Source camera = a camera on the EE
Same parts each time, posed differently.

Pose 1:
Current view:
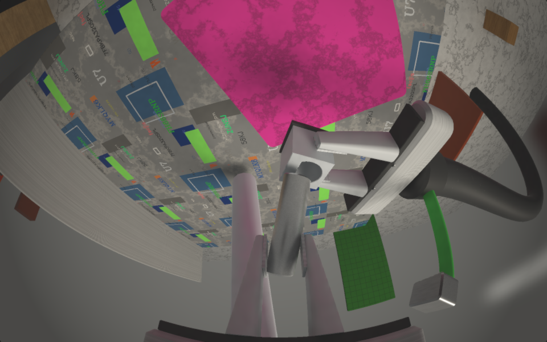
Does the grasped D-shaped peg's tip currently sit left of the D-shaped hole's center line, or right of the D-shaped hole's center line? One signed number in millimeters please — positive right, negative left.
-7.8
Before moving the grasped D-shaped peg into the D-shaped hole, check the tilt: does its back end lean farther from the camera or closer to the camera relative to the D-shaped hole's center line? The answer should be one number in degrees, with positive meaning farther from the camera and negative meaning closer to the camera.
23
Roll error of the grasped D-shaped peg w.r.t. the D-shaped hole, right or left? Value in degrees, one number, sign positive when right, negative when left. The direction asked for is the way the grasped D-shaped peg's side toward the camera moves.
-22
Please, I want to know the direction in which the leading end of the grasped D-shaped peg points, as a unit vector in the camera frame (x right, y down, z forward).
[0.19, -0.94, 0.29]
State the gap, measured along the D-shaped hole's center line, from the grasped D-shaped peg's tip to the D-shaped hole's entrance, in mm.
5.0 mm

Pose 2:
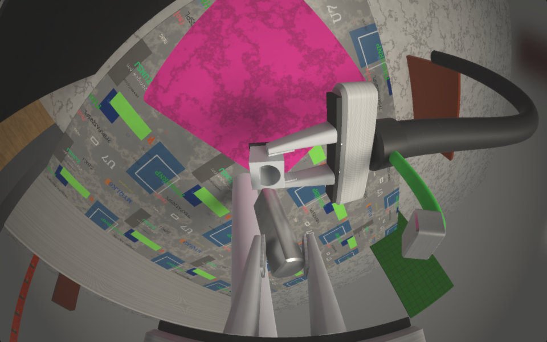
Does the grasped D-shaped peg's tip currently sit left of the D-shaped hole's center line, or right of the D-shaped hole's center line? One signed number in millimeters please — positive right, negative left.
-3.2
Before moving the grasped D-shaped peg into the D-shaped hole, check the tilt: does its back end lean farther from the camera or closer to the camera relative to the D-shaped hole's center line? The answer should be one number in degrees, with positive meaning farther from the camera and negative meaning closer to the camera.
-1
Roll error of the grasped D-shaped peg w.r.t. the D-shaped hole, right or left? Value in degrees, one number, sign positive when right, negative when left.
27
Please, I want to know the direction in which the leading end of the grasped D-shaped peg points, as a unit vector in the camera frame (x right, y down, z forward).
[-0.24, -0.55, 0.80]
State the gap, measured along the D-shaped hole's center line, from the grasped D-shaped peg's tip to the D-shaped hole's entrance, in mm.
27.9 mm

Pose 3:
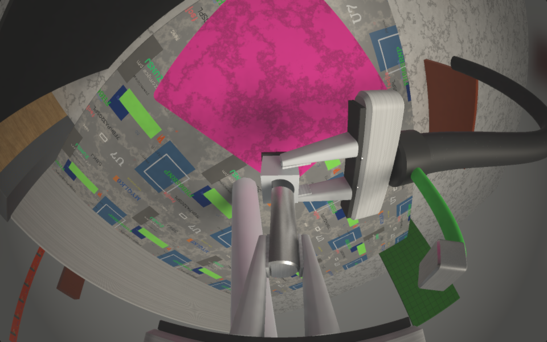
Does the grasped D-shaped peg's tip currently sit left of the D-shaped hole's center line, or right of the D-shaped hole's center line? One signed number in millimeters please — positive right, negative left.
0.0
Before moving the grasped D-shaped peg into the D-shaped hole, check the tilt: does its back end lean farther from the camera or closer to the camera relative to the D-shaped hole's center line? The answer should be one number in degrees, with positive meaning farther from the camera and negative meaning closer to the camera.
0
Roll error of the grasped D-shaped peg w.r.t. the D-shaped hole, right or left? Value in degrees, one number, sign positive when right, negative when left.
0
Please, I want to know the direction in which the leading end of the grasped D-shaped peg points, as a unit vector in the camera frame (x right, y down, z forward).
[0.02, -0.58, 0.81]
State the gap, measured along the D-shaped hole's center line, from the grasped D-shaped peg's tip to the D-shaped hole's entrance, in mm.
7.1 mm

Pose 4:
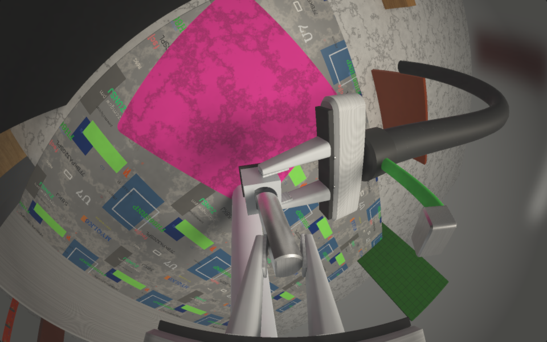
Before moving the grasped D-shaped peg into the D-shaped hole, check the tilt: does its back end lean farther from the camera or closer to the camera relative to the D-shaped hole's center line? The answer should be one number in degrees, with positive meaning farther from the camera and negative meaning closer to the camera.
0
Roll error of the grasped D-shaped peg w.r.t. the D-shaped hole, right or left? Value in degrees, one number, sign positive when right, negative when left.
0
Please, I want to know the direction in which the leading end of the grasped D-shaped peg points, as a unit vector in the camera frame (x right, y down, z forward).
[-0.22, -0.45, 0.87]
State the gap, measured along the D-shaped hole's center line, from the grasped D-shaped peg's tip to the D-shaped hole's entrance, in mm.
6.3 mm

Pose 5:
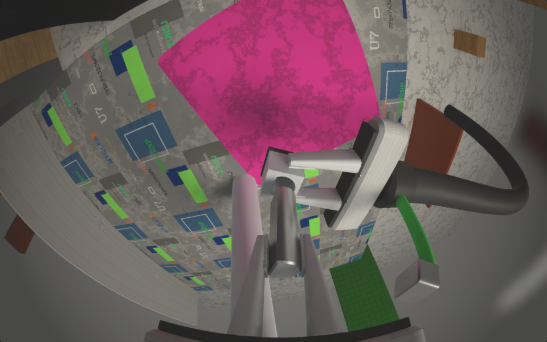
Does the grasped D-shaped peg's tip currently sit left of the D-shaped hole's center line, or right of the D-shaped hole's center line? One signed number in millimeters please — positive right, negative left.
0.1
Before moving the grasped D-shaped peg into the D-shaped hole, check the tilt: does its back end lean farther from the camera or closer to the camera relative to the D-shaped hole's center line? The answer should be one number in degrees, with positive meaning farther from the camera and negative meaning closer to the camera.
0
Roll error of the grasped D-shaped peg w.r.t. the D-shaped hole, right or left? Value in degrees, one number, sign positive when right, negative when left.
2
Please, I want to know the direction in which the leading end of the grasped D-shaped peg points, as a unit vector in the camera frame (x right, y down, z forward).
[0.02, -0.58, 0.81]
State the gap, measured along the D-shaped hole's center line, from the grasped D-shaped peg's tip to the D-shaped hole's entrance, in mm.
11.2 mm

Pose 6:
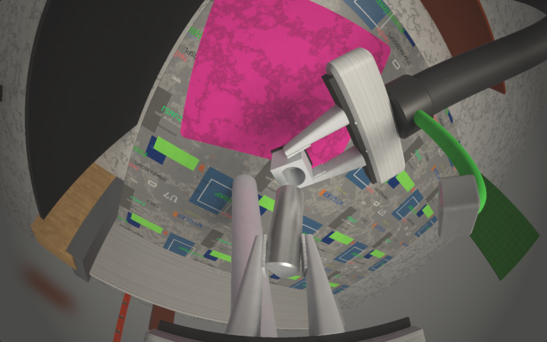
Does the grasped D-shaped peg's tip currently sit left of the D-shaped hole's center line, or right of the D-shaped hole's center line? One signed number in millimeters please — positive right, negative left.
-2.7
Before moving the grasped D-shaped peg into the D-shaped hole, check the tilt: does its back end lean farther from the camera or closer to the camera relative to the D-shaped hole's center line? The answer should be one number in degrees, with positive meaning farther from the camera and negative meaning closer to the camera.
2
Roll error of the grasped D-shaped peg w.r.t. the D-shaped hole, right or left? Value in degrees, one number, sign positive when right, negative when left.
-4
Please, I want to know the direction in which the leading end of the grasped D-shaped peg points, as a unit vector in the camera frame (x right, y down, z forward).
[0.14, -0.62, 0.77]
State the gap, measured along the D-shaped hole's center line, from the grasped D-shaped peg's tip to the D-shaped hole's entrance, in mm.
29.1 mm
